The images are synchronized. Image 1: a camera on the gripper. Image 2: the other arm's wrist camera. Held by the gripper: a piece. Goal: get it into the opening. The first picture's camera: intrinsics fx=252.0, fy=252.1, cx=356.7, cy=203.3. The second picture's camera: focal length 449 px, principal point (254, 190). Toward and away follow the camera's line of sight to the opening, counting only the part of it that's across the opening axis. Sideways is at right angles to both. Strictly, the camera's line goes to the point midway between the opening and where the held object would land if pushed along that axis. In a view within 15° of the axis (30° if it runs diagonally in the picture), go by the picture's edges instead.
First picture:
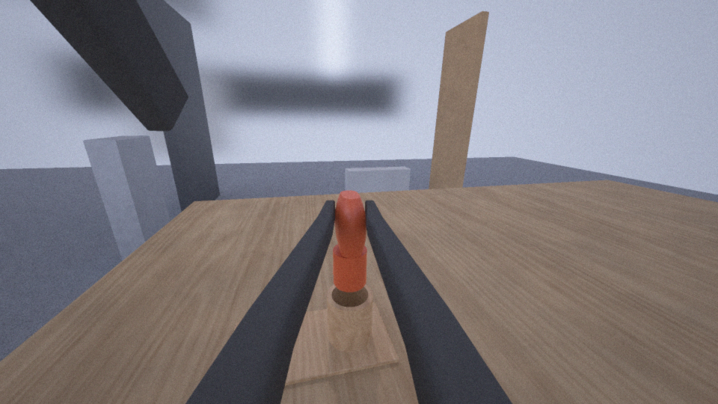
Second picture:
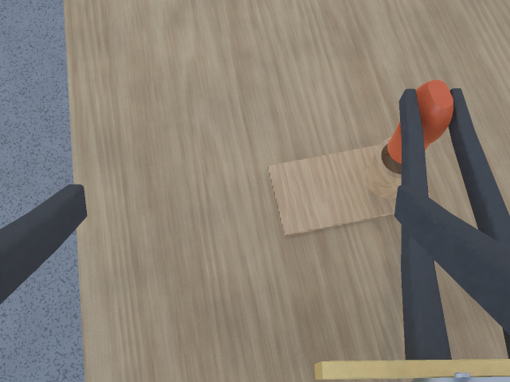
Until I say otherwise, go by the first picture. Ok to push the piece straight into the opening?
Yes. It's lined up and straight, so guide it straight in.
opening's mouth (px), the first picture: (350, 294)
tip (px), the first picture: (349, 282)
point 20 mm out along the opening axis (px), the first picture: (350, 265)
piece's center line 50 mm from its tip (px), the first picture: (350, 201)
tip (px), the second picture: (404, 149)
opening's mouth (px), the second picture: (400, 157)
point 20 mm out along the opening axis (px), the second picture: (411, 140)
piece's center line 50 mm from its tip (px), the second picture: (437, 98)
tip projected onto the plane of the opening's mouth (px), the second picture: (399, 156)
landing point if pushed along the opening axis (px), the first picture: (349, 293)
